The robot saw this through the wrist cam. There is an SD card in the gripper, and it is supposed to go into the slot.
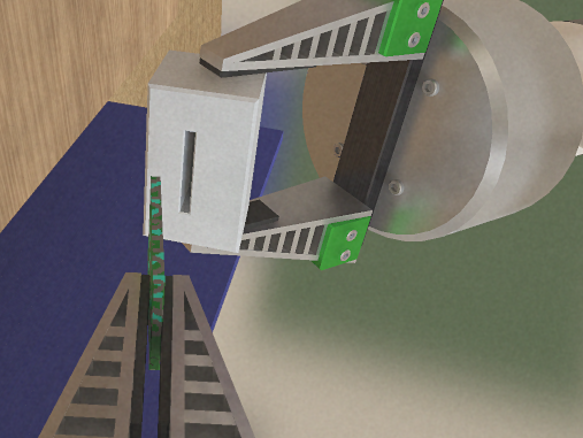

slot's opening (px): [187, 174]
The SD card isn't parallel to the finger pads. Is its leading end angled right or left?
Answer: left
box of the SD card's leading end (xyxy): [147, 175, 160, 257]
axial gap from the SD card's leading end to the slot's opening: 20.3 mm
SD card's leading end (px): [153, 218]
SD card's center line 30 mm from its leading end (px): [156, 320]
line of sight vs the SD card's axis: 40 deg
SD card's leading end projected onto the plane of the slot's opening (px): [173, 172]
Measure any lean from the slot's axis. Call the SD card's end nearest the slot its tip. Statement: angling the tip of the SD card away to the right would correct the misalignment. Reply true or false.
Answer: true
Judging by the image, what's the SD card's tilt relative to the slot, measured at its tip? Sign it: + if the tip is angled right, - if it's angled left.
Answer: -15°
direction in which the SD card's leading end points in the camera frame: [-0.02, -0.56, 0.83]
